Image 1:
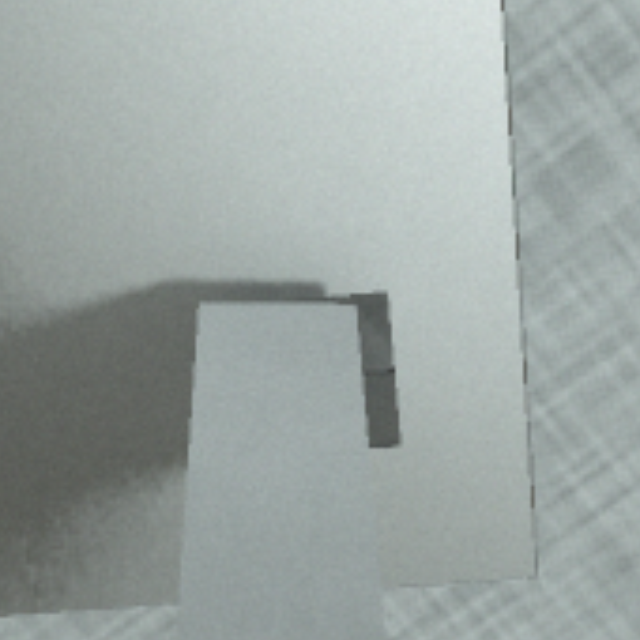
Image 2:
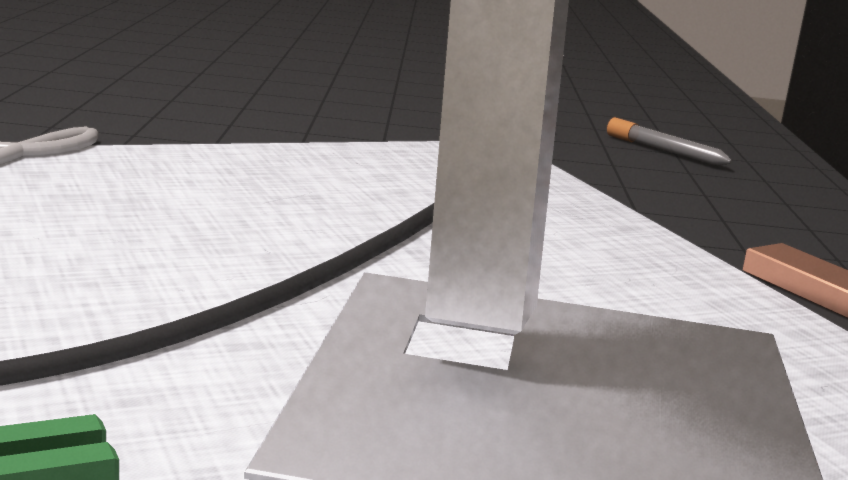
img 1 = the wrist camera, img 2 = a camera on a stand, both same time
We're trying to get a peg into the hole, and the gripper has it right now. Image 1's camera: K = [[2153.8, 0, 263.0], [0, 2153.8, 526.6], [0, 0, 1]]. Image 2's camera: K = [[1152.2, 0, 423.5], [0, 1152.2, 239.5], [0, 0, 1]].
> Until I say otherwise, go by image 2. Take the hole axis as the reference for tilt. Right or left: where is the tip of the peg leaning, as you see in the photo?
right
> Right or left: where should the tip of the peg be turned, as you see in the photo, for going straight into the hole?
left
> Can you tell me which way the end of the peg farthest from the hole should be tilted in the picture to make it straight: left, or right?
Right
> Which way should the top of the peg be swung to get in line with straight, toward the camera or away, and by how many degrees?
Toward the camera, 6°
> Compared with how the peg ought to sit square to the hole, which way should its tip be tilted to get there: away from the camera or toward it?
Away from the camera
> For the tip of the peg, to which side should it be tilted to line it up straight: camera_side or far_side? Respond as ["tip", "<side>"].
["tip", "far_side"]
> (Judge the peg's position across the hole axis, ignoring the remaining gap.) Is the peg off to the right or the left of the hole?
It's off to the right.
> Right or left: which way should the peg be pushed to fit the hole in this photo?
It should be pushed to the left.
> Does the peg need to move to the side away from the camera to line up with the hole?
Yes
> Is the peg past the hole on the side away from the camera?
No
